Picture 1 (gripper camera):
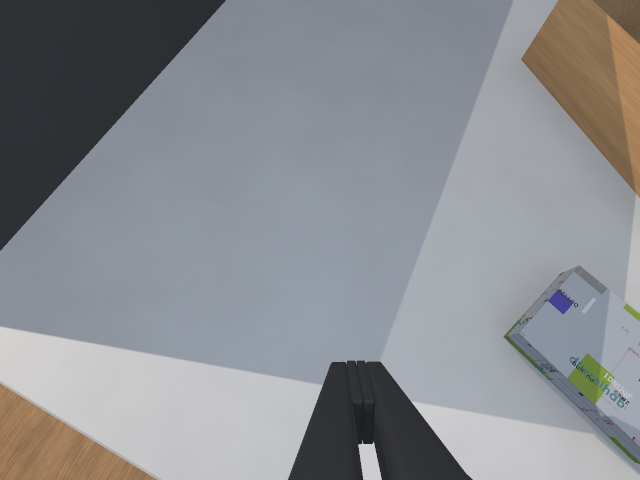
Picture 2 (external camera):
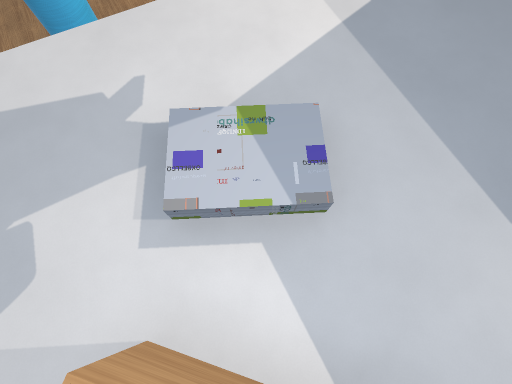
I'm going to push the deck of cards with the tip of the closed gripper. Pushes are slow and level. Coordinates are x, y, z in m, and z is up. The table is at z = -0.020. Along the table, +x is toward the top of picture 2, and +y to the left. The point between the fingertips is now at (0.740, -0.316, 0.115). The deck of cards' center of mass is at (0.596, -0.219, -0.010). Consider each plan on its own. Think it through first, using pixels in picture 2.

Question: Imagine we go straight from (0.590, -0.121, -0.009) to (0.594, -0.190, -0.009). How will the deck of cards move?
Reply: Center of mass: (246, 159)
Path: (90, 166) to (201, 161)
The line of the push goes through the center of mass.
That leaves almost no lever to turn it.
Answer: It slides along with almost no turn.

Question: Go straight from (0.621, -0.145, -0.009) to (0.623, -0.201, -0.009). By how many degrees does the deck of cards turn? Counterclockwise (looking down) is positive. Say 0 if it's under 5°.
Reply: Center of mass: (246, 159)
Path: (136, 125) to (220, 121)
Looking along the push, its line passes 0.029 m left of the center of mass.
Pushing on the left turns it clockwise.
Answer: -22

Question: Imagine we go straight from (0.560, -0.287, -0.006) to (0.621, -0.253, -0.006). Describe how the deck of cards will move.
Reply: Center of mass: (246, 159)
Path: (362, 211) to (299, 121)
Looking along the push, its line passes 0.042 m right of the center of mass.
Pushing on the right turns it counterclockwise.
Answer: It slides, and turns counterclockwise by about 20° (seen from above).
